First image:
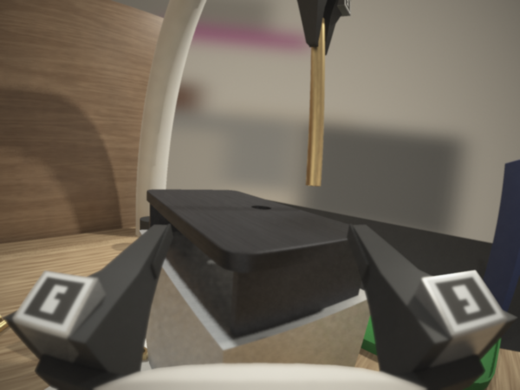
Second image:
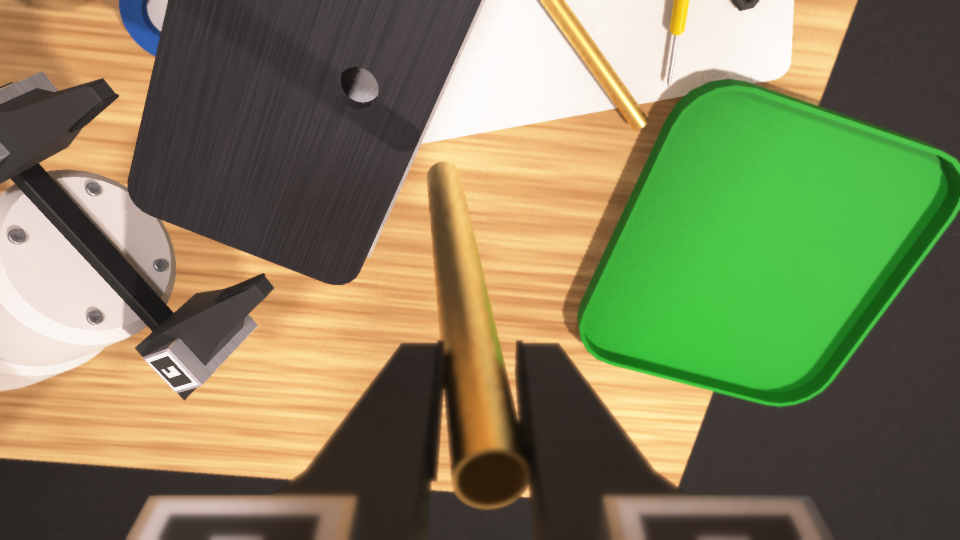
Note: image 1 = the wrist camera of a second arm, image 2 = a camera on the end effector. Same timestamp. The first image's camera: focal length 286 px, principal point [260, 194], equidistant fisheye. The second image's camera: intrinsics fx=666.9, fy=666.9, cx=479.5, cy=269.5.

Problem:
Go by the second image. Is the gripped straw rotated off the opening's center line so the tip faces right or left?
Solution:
left
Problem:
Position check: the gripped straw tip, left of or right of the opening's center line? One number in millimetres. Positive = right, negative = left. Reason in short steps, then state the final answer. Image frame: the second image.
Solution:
Tip at [443, 178], opening at [357, 88]
Gap along the axis ≈ 13.7 mm
Pushed straight in, it lands at [446, 159]
Its miss has a component of 105.6 px right
Scale that way ≈ 3.69 px/mm
Offset = 105.6 / 3.69 = 28.6 mm
So: 28.6
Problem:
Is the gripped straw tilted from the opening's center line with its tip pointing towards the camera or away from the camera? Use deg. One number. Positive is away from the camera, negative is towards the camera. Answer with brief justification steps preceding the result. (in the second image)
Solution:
Tip at [443, 178]
50 mm back along its center line: [456, 256]
If it were straight, that would be at [432, 274]
The difference has a component of 23.8 px towards the camera
At about 4.38 px/mm, that's 23.8 / 4.38 = 5.4 mm
Its back end leans asin(5.4 / 50) = 6° that way, so its tip points away from the camera
So: 6
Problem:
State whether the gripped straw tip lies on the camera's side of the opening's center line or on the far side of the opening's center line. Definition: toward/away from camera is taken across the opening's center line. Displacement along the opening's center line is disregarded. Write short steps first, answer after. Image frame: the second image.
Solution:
The second image: tip at [443, 178], opening at [357, 88]
The first image: tip at [313, 185], opening at [261, 207]
Let g be the gap along the axis, d the offset away from the second image's camera, and s the offset to the right in the second image
s ≈ 28.6 mm
In the second image it looks 7.7 mm out along the axis: 0.31 g + 0.92 d - 0.23 s = 7.7
In the first image it looks 15.2 mm out along the axis: 0.98 g - 0.13 d + 0.11 s = 15.2
Solving: g = 13.7 mm, d = 10.9 mm
So: far side
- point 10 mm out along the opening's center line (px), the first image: [262, 189]
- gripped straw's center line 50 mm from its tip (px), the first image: [317, 103]
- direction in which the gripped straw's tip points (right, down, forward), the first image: [-0.07, 1.00, 0.01]
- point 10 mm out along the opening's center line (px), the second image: [351, 99]
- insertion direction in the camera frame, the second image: [0.00, -0.51, 0.86]
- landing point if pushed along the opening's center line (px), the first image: [310, 208]
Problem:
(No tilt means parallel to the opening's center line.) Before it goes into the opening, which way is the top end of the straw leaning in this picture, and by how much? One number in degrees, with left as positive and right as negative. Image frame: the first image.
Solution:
2°
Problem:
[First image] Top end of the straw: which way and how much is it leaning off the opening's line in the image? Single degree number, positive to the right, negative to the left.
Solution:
-2°
